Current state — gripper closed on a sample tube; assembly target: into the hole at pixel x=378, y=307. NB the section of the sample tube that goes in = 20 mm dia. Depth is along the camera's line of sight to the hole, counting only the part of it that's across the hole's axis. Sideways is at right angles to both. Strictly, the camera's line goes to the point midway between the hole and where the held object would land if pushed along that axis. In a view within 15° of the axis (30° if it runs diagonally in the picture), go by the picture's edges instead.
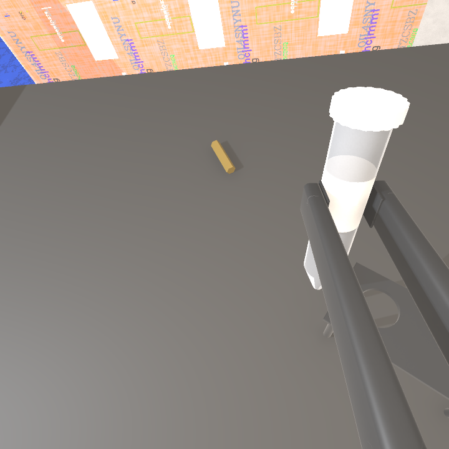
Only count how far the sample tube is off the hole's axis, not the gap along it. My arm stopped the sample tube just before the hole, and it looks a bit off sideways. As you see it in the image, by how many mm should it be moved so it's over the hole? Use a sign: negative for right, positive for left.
-32.8 mm
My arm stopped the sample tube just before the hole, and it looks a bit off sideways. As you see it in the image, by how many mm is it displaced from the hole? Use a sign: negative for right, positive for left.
+32.8 mm
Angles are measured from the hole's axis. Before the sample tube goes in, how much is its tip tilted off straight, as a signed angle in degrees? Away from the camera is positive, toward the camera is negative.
-17°
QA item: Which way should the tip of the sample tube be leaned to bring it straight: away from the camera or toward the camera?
The tip should be leaned 17° away from the camera.
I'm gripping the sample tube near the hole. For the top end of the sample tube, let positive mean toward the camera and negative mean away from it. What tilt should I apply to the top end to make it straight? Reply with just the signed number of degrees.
17
